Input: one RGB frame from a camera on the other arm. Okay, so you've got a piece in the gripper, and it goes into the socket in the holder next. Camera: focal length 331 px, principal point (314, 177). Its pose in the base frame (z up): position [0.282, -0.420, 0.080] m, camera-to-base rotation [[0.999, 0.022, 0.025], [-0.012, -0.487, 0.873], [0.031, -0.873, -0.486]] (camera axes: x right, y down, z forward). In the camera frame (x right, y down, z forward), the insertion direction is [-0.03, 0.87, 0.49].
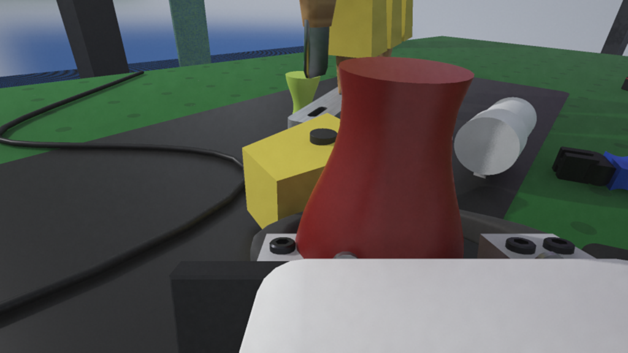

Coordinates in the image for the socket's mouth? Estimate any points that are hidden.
(317, 111)
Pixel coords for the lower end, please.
(315, 76)
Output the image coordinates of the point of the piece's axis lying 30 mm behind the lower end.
(318, 6)
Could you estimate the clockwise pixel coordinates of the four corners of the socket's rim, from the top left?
(307, 115), (320, 106), (327, 107), (314, 116)
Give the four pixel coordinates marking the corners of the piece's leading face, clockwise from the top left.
(304, 77), (321, 73), (326, 74), (309, 78)
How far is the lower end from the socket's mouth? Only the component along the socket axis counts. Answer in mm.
19.2 mm
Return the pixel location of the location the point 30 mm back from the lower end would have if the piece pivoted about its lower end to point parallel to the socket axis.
(318, 6)
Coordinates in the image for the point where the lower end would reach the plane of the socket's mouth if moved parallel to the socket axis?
(314, 114)
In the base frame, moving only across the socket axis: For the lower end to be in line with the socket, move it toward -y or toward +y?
+y
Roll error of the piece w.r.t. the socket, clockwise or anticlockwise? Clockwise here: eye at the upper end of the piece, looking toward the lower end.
clockwise
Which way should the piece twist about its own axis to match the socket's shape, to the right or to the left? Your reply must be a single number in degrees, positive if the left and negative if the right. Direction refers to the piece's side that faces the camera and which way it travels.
-13
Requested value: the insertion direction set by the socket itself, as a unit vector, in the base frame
[0.00, 0.00, -1.00]
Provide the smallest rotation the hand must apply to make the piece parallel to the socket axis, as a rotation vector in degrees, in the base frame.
[0, 0, 0]
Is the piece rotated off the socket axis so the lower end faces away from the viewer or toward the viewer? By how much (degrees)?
0 deg
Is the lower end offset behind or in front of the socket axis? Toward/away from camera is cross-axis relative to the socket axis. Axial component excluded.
in front
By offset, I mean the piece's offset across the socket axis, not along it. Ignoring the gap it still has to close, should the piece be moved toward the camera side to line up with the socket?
No
